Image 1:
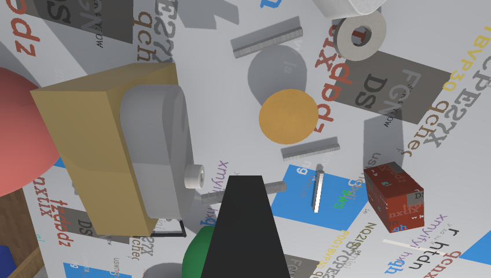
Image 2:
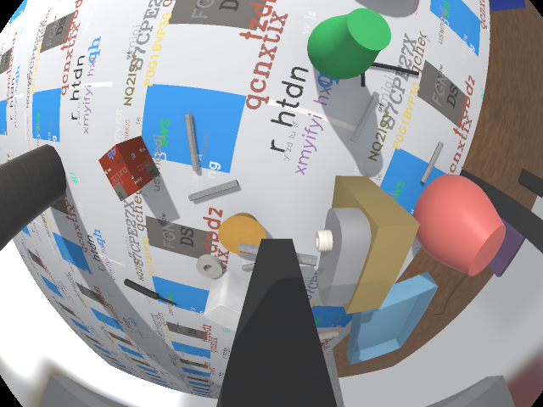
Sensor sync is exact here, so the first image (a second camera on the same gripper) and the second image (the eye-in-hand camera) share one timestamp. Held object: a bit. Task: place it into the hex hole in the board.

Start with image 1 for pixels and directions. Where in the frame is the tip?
(201, 200)
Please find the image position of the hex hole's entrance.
(202, 176)
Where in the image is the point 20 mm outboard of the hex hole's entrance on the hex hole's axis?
(238, 177)
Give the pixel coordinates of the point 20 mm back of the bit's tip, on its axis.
(242, 193)
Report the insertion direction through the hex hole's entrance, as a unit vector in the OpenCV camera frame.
[-1.00, -0.02, 0.04]
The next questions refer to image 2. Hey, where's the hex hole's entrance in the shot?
(317, 241)
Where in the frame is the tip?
(316, 261)
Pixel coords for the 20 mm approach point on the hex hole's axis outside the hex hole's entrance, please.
(283, 242)
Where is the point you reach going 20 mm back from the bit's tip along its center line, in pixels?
(279, 255)
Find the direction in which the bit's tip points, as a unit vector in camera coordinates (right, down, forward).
[0.97, 0.13, -0.22]
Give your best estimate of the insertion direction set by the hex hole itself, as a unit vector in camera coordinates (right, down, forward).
[1.00, -0.02, 0.04]
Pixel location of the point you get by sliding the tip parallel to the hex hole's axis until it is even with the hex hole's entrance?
(323, 260)
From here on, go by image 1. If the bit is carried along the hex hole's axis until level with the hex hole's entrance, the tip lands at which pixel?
(193, 200)
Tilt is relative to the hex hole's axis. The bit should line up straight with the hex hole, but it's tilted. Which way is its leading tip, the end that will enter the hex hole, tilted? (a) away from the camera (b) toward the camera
b
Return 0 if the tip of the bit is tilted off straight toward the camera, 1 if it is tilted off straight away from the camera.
0
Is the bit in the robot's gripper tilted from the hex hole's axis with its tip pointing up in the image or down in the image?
Down
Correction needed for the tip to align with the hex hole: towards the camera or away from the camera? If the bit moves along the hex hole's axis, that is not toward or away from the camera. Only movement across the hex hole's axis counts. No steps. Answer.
Away
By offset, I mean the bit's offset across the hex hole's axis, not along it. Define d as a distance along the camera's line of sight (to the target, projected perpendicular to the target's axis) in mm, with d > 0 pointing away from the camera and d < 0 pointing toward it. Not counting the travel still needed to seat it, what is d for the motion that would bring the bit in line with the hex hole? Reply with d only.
13.0
